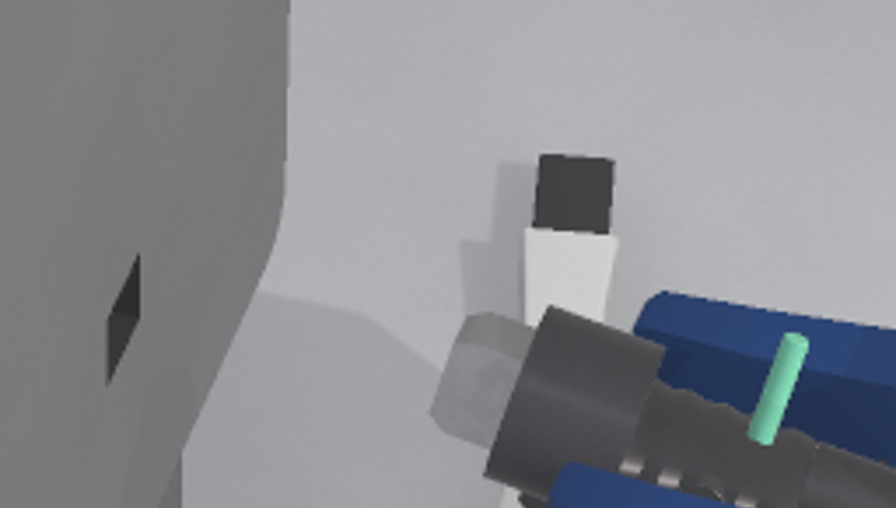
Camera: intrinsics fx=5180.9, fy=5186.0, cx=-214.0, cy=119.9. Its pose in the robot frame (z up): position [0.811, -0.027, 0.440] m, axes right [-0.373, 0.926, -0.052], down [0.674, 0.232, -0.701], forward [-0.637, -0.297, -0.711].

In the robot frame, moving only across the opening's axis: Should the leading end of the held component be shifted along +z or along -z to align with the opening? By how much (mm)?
-z, 6.5 mm

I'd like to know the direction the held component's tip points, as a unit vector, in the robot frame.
[0.00, -0.99, 0.16]

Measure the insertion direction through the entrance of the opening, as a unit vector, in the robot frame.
[0.00, -1.00, 0.00]

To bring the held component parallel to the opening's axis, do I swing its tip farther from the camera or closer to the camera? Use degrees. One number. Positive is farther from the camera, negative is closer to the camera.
7

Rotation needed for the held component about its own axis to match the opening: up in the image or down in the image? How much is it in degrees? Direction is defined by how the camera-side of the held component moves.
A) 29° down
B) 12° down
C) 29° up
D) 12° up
A

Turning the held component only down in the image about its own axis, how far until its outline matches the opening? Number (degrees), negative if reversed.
29

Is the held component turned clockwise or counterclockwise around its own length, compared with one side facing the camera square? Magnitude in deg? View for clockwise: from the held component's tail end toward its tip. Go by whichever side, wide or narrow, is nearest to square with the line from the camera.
Counterclockwise, 21°

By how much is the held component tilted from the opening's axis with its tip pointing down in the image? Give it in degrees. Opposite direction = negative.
-6

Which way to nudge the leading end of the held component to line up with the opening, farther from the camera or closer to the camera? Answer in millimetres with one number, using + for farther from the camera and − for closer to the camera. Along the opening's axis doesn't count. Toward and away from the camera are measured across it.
5.7

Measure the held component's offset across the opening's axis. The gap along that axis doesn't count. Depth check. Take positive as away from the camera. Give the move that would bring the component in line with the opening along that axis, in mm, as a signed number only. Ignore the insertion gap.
+5.7

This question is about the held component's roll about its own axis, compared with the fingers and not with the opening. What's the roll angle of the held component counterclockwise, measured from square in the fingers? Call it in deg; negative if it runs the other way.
-19

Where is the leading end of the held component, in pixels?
[447, 364]

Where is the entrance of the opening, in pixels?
[123, 319]

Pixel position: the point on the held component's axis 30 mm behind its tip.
[773, 485]

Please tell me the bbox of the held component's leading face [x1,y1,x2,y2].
[428, 316, 466, 413]

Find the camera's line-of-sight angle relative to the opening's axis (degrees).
77°

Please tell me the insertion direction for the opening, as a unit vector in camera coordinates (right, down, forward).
[-0.93, -0.23, 0.30]

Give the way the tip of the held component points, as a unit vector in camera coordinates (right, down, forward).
[-0.92, -0.34, 0.18]

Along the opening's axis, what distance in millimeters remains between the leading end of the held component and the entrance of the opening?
30.7 mm

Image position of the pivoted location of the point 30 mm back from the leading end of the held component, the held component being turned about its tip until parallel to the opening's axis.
[782, 450]

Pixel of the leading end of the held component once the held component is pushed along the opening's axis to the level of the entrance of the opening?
[118, 280]
